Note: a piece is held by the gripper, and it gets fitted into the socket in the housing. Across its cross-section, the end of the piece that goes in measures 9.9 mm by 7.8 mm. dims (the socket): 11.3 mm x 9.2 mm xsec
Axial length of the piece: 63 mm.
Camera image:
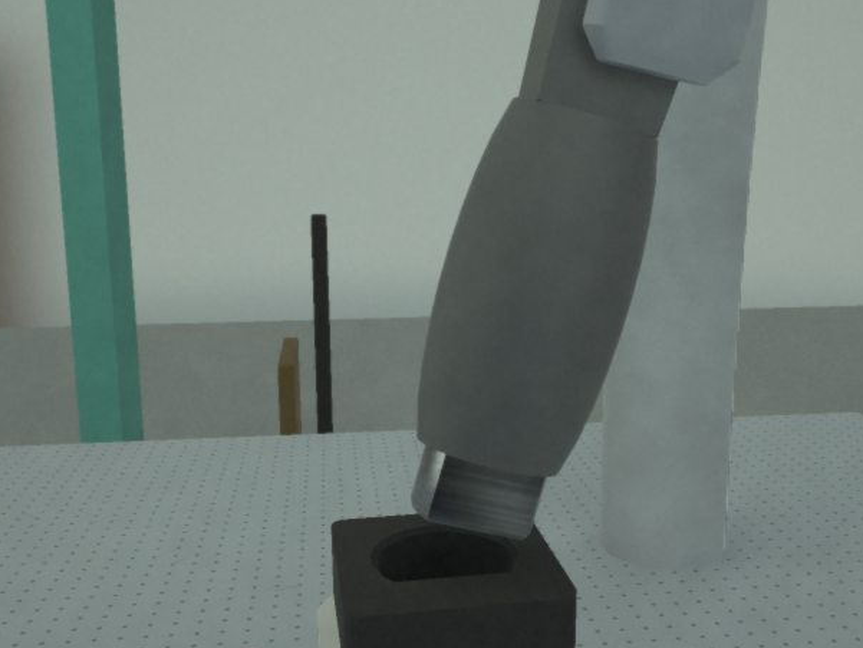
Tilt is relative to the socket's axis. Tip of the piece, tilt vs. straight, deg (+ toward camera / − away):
6°

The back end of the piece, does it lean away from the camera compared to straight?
Yes

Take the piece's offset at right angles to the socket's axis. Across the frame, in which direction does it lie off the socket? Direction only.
right

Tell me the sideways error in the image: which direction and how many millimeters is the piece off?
Right, 1.9 mm

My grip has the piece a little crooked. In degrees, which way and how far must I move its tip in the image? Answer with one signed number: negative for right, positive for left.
-16°

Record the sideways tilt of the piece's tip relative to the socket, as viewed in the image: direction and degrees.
Left, 16°

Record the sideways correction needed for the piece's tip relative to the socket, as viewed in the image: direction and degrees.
Right, 16°

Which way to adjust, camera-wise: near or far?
Far.

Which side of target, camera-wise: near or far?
Near.
